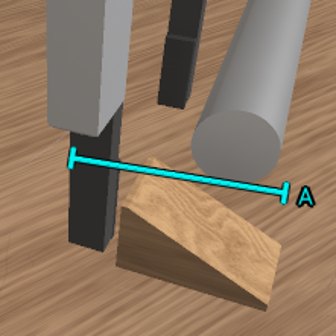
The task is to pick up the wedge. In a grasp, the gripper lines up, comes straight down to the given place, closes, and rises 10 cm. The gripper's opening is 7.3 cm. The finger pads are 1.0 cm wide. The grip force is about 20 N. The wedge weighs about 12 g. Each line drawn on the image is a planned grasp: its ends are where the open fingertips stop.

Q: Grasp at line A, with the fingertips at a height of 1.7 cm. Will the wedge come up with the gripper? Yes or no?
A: No
